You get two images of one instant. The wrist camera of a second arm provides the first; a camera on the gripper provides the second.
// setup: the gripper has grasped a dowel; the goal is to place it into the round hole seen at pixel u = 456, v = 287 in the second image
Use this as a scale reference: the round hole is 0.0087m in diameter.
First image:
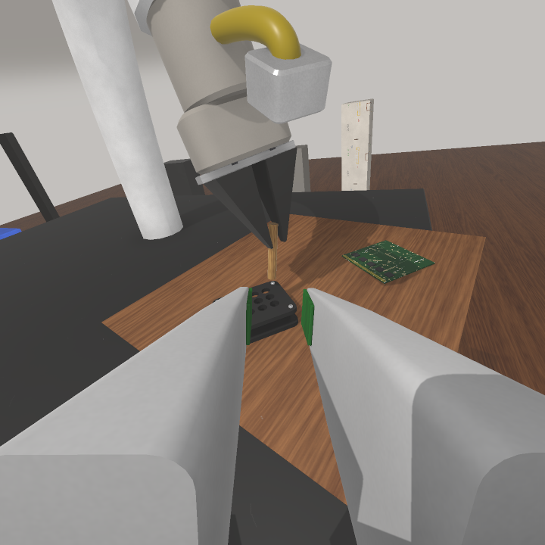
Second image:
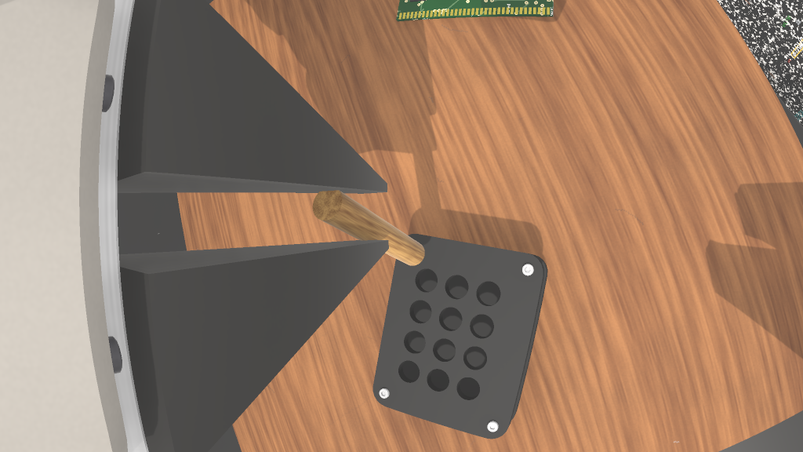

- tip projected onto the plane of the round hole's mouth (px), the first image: (273, 286)
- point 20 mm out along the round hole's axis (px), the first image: (266, 279)
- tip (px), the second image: (413, 253)
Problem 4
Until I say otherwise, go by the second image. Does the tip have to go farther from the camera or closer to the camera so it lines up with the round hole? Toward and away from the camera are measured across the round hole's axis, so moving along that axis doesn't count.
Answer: closer
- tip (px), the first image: (271, 277)
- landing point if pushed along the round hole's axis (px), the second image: (424, 254)
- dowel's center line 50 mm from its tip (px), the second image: (336, 209)
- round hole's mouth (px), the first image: (269, 296)
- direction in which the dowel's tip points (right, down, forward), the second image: [0.40, 0.28, 0.87]
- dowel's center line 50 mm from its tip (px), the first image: (273, 228)
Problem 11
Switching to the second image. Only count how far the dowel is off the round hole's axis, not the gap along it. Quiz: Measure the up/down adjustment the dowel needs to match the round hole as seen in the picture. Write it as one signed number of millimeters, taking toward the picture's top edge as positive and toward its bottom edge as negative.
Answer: -12.1 mm
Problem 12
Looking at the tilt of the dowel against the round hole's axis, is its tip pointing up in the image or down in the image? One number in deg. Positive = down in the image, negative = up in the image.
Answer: 11
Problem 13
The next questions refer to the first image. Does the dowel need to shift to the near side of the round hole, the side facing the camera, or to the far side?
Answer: near
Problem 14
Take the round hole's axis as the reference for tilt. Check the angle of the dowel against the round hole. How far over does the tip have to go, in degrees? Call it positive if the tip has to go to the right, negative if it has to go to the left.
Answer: +10°
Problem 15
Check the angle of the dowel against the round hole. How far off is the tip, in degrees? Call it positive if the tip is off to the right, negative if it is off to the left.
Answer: -10°
